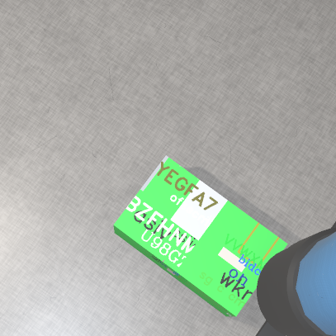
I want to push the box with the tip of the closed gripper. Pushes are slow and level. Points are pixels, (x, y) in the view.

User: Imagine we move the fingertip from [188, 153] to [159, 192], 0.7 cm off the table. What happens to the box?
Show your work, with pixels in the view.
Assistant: In the view, it goes mostly down.
The center of mass is at [196, 238].
The push's line passes left of the center of mass.
Pushing down, left of the center of mass, turns it counterclockwise.
Answer: It slides, and turns counterclockwise by about 25° (seen from above).
